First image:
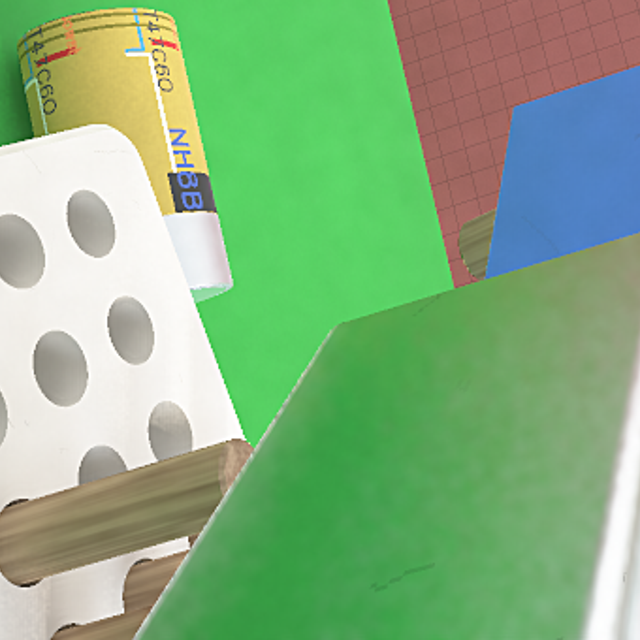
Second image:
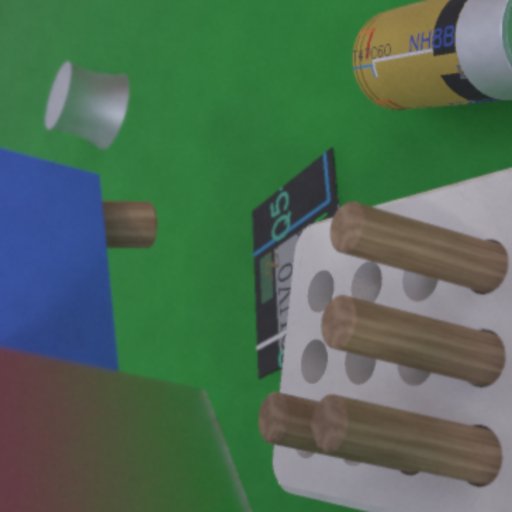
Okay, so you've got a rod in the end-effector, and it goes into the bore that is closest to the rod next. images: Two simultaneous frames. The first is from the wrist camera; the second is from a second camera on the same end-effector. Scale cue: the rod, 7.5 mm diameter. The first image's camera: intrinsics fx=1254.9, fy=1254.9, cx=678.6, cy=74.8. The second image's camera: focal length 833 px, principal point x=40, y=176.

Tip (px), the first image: x=477, y=253
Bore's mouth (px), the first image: x=131, y=330
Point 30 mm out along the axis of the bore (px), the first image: x=358, y=256
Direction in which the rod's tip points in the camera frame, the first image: [-0.84, 0.40, 0.36]
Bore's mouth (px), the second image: x=366, y=284
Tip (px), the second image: x=151, y=225
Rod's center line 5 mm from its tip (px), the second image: x=121, y=224
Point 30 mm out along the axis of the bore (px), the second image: x=217, y=244
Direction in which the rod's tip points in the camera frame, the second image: [0.99, 0.03, 0.17]
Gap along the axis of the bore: 44 mm
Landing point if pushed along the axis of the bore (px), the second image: x=379, y=286
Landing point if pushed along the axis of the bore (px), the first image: x=139, y=361
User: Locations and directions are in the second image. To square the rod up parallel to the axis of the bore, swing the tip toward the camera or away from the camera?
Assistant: Away
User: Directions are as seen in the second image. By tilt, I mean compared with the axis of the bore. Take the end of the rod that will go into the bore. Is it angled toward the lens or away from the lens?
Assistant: Toward the lens
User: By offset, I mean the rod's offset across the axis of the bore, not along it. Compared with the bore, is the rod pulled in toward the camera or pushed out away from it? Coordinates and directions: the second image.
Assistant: Pulled in
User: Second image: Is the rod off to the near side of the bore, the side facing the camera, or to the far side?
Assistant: near
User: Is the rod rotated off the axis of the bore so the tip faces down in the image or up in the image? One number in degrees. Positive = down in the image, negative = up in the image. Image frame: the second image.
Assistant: -13
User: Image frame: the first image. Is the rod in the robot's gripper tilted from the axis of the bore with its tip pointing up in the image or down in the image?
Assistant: Down
